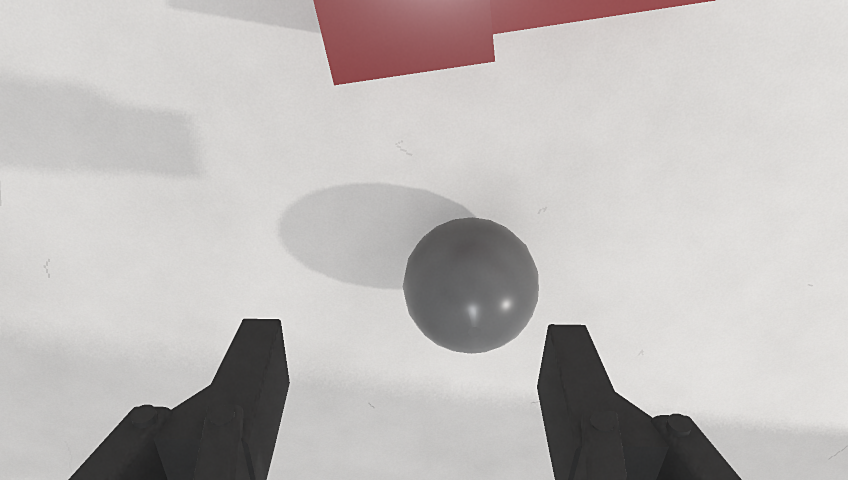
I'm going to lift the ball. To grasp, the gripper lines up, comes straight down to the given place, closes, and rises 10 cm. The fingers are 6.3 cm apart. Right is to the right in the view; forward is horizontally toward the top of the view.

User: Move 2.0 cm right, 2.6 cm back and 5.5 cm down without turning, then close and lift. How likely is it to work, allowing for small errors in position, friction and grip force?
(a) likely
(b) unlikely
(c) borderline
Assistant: c
